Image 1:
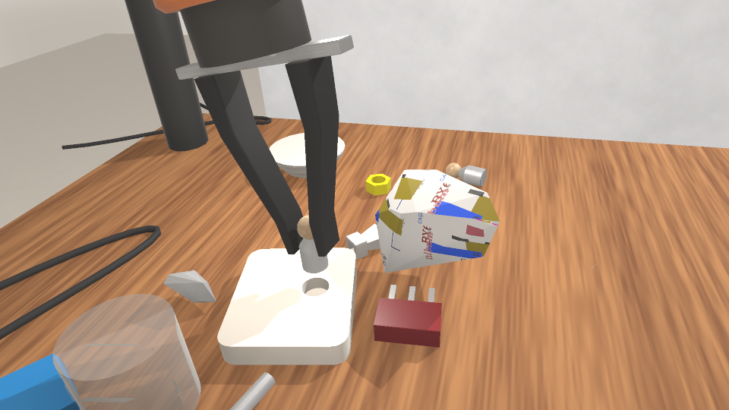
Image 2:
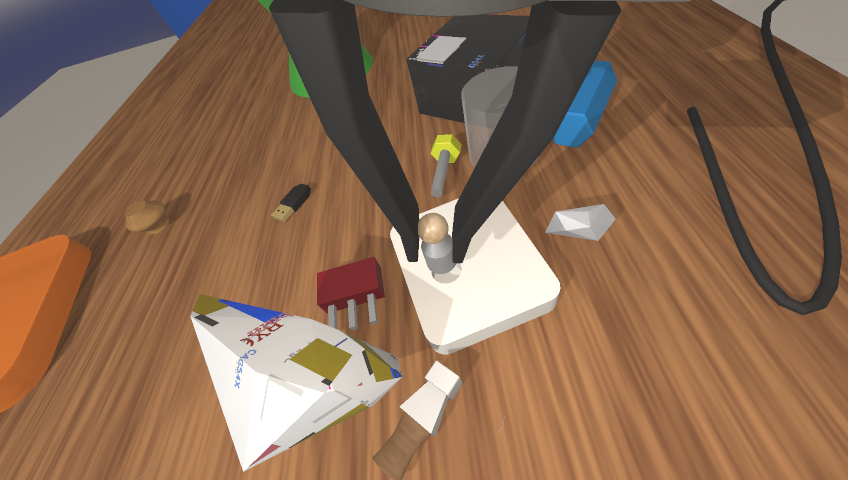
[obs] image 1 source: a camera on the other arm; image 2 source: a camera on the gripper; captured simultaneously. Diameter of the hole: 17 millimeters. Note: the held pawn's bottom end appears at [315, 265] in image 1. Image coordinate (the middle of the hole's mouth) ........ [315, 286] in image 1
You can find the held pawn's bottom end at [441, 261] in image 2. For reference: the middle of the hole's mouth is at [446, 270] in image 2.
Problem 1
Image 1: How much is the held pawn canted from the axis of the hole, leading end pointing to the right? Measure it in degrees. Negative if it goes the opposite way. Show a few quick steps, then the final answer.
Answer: Leading end at [315, 265]
30 mm back along its center line: [309, 224]
If it were straight, that would be at [310, 224]
The difference has a component of 0.9 px to the left
At about 1.77 px/mm, that's 0.9 / 1.77 = 0.5 mm
Its tail end leans asin(0.5 / 30) = 1° that way, so its leading end points to the right
Final answer: 1

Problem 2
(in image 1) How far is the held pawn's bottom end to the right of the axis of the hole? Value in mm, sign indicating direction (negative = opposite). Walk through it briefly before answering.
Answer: Leading end at [315, 265], hole at [315, 286]
Gap along the axis ≈ 14.4 mm
Pushed straight in, it lands at [318, 283]
Its miss has a component of 3.0 px to the right
Scale that way ≈ 1.63 px/mm
Offset = 3.0 / 1.63 = 1.8 mm
Final answer: 1.8
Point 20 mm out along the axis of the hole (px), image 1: [311, 261]
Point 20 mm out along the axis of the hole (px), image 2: [440, 250]
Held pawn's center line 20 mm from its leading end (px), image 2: [435, 238]
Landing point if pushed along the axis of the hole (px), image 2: [446, 275]
